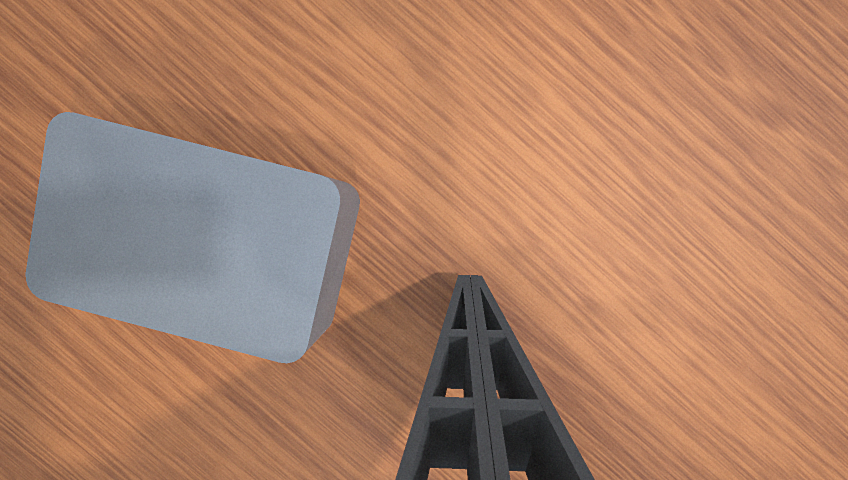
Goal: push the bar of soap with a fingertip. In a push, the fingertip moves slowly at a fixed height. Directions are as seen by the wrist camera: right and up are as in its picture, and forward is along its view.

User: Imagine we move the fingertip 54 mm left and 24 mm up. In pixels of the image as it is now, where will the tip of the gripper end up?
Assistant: [304, 221]

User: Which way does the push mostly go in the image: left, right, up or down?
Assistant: left

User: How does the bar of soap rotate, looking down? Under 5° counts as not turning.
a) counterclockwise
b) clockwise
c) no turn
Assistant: a
